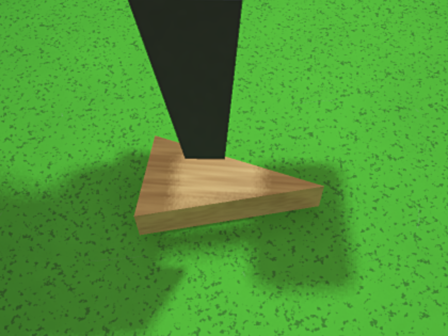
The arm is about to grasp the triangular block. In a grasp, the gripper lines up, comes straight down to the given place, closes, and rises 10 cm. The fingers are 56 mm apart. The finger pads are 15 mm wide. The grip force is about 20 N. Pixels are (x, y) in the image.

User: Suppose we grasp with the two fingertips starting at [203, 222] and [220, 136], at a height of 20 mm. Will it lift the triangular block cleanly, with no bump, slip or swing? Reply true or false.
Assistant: false
